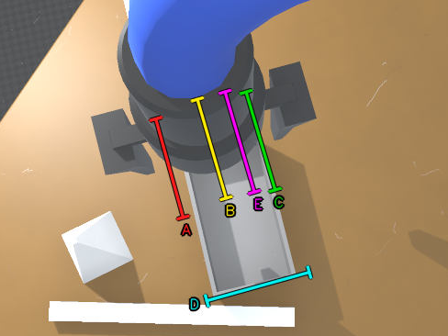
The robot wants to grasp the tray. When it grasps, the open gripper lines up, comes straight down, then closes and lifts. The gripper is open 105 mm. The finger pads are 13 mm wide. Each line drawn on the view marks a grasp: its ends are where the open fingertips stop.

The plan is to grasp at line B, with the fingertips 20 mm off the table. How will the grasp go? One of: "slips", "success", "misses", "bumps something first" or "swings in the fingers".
success
